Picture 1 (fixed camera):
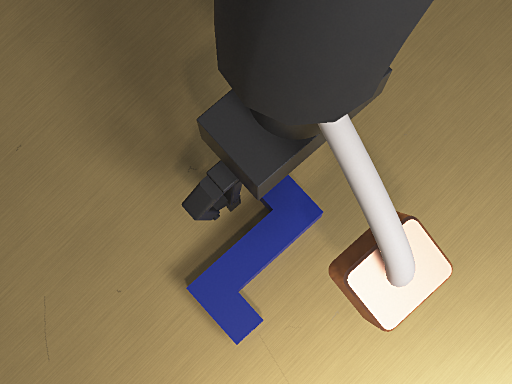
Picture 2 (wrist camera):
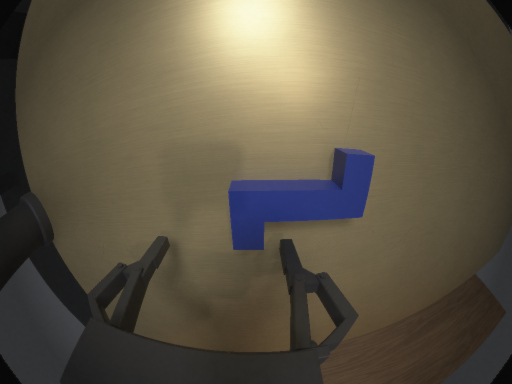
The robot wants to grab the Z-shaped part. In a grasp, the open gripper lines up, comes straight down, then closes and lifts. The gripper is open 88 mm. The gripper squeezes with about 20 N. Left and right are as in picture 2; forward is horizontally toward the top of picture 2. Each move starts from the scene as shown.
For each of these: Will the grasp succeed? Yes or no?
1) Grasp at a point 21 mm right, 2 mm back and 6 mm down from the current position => Yes
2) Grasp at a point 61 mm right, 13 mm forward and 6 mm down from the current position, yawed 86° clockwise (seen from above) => Yes
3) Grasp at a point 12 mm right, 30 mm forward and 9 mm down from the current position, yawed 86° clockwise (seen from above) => Yes
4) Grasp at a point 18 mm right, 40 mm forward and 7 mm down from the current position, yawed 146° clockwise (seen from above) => No
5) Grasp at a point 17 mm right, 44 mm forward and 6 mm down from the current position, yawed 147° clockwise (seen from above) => No
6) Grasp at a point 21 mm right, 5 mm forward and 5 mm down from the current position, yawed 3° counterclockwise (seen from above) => Yes
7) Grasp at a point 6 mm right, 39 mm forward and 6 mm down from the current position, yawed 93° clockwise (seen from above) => No
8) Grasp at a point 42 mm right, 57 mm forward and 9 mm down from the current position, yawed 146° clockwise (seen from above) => No
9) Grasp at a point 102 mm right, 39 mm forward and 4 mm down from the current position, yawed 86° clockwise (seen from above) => Yes
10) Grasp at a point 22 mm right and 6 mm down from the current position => Yes
